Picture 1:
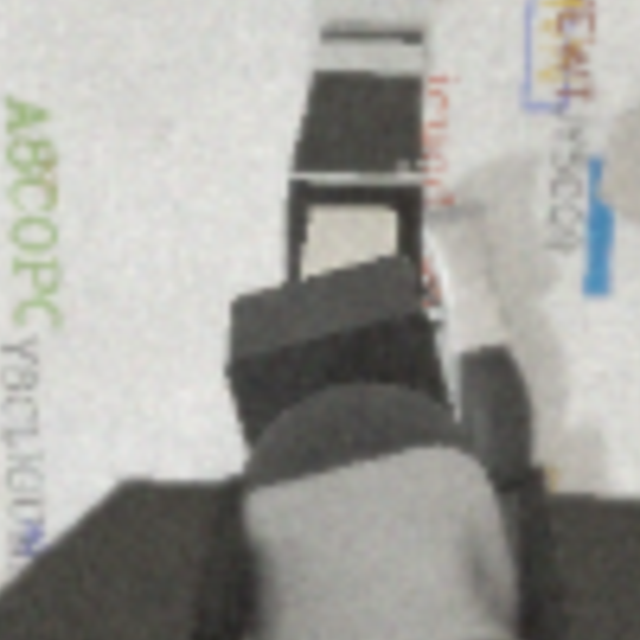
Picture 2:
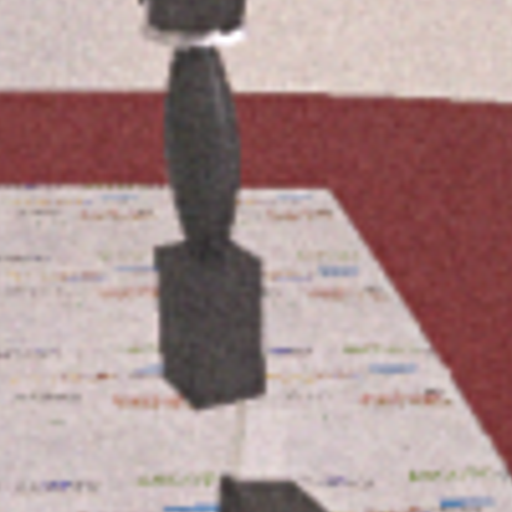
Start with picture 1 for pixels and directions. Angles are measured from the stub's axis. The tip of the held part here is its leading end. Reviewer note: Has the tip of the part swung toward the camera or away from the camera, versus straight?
The tip has swung 5.7° away from the camera.
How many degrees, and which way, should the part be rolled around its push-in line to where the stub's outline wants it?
16.2° clockwise.
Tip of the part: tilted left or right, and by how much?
Left by 3.3°
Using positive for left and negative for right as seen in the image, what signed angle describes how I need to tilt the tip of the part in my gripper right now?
-3.3°
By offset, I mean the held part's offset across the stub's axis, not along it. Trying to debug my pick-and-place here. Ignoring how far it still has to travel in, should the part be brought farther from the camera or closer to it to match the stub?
Farther
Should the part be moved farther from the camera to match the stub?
Yes
